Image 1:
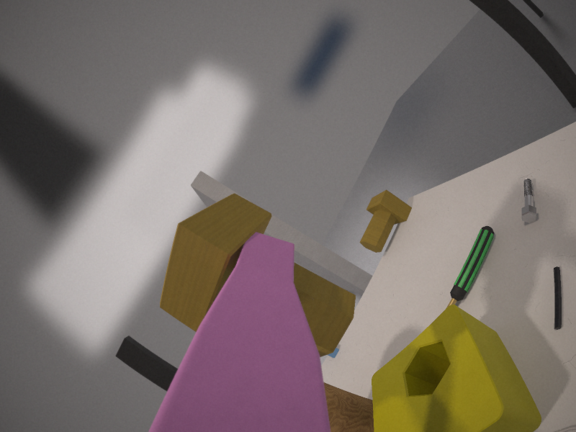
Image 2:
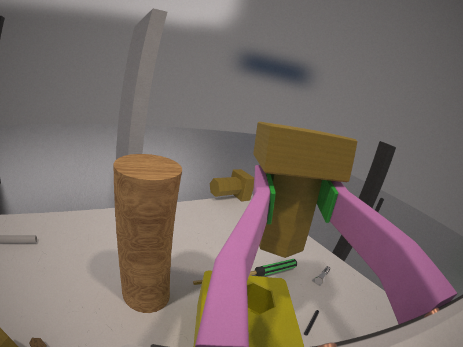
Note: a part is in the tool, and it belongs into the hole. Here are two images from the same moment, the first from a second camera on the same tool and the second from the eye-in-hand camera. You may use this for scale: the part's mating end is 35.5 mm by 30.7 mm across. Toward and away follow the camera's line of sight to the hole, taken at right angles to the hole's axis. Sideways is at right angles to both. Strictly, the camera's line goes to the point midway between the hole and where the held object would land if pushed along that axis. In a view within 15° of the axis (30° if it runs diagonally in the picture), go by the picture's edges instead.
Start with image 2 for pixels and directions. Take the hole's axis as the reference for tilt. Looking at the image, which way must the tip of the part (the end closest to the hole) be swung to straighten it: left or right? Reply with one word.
left
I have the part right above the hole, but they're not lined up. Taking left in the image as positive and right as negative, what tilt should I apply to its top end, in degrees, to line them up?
-7°
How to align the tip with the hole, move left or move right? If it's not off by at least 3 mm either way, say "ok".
ok
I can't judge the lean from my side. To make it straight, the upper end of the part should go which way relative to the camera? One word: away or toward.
toward
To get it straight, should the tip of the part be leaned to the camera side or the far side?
Lean it 3° to the far side.
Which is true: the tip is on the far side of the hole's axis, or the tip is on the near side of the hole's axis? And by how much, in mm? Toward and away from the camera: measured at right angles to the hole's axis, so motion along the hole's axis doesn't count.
0 mm
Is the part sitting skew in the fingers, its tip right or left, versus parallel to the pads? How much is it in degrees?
Left, 6 deg
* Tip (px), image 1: [337, 327]
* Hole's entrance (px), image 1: [424, 368]
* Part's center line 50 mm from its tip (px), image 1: [246, 278]
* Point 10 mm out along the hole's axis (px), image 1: [413, 363]
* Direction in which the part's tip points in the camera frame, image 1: [0.87, 0.48, -0.09]
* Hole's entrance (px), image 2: [255, 297]
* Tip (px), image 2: [279, 243]
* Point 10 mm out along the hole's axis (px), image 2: [259, 290]
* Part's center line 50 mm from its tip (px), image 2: [294, 175]
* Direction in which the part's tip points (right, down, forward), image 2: [-0.12, 0.96, 0.25]
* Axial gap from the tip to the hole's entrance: 62 mm
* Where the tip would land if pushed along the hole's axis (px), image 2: [255, 297]
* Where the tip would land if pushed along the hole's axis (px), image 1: [424, 368]
